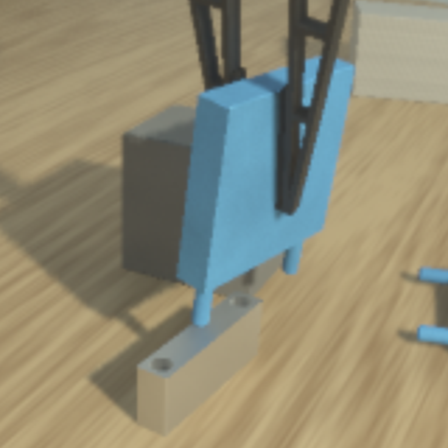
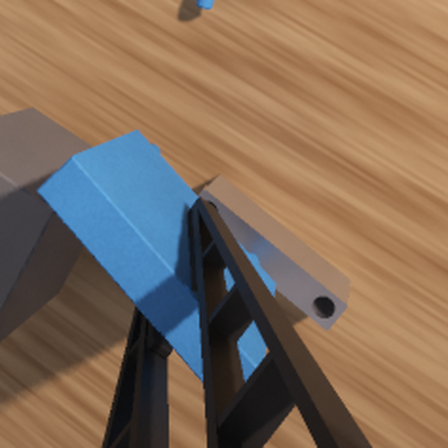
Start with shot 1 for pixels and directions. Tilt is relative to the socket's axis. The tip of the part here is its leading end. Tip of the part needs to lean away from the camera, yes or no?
No
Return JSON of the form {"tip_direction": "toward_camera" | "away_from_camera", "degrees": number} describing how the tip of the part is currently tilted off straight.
{"tip_direction": "away_from_camera", "degrees": 6}
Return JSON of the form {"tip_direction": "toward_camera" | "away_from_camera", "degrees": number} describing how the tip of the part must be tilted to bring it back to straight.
{"tip_direction": "toward_camera", "degrees": 6}
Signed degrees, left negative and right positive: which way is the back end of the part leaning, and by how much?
+4°
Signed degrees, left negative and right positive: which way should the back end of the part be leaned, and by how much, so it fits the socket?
-4°
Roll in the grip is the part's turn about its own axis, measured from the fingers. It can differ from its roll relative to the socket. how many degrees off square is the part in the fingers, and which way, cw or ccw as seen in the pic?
10° cw
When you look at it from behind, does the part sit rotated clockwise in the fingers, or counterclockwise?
clockwise
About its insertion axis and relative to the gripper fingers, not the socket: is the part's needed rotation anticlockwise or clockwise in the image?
anticlockwise
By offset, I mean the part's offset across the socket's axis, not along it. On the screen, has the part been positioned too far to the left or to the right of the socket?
It has been positioned too far to the right.
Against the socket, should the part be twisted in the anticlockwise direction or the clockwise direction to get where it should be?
anticlockwise
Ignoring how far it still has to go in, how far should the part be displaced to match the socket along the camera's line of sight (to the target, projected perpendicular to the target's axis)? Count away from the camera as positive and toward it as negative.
-18.3 mm
